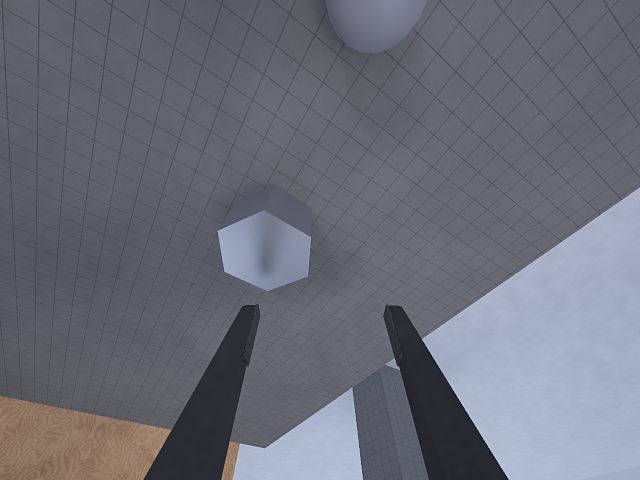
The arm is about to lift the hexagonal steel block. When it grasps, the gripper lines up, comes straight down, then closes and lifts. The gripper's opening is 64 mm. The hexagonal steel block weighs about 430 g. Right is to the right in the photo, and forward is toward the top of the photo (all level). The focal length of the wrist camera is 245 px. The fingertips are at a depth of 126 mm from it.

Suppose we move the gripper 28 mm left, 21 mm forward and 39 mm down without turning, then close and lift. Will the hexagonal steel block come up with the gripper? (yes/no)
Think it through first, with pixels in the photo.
Open fingertips: [220, 233] and [328, 234]
Their height above the table: 8 mm
Way in: clear.
The fingers overlap it by 24 mm from their tips.
Width at the pads: 44 mm
Once gripped, the pads press on it head-on.
Weight: about 430 g
Center of mass: [270, 238], 3 mm horizontally from the middle of where it's gripped
The pads can hold that.
Answer: yes
